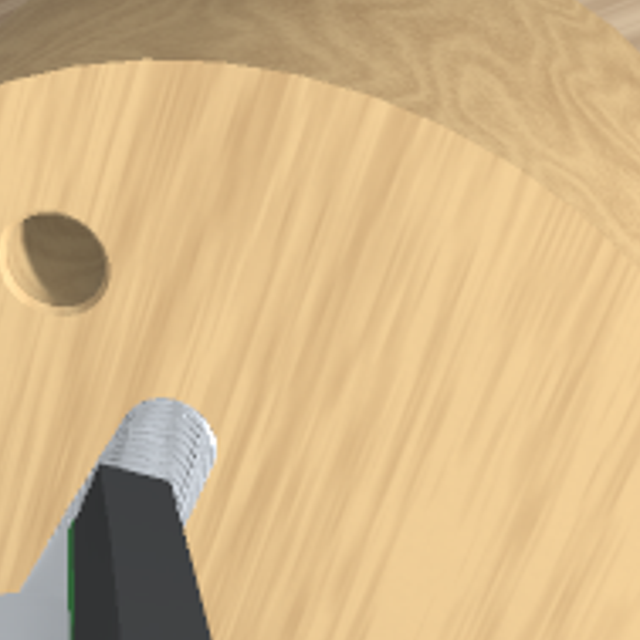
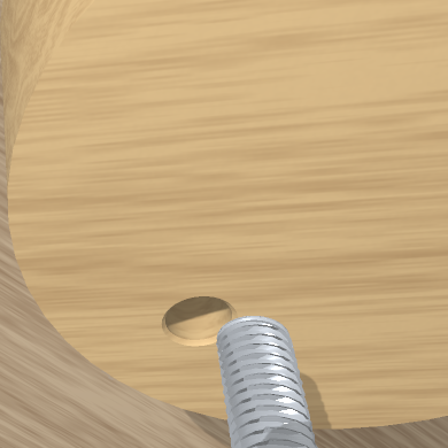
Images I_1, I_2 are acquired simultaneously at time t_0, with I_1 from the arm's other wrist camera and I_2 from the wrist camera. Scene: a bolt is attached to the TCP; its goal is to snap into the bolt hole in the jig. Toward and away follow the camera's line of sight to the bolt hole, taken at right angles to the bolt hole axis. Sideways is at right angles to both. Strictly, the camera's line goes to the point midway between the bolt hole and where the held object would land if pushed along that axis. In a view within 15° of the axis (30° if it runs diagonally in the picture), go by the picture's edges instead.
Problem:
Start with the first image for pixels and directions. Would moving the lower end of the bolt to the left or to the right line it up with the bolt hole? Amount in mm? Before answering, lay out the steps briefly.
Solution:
Leading end at (167, 442), bolt hole at (53, 263)
Gap along the axis ≈ 15.9 mm
Pushed straight in, it lands at (216, 344)
Its miss has a component of 182.1 px to the right
Scale that way ≈ 11.72 px/mm
Offset = 182.1 / 11.72 = 15.5 mm
Answer: 15.5 mm left
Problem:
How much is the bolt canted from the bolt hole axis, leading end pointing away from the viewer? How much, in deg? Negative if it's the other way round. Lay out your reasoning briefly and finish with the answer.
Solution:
Leading end at (167, 442)
20 mm back along its center line: (101, 566)
If it were straight, that would be at (91, 593)
The difference has a component of 26.3 px toward the viewer
At about 11.32 px/mm, that's 26.3 / 11.32 = 2.3 mm
Its back end leans asin(2.3 / 20) = 7° that way, so its leading end points away from the viewer
Answer: 7
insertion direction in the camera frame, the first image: [0.34, -0.38, 0.86]
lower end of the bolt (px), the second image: (252, 337)
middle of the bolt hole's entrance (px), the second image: (199, 321)
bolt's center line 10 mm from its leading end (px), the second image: (267, 414)
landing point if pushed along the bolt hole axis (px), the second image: (218, 239)
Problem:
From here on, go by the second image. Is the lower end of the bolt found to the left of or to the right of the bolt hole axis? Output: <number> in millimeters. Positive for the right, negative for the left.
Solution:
5.5
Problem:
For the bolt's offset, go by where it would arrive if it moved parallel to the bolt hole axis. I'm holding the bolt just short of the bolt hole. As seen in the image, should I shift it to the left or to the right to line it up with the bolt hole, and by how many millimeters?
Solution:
To the left, 5.5 mm
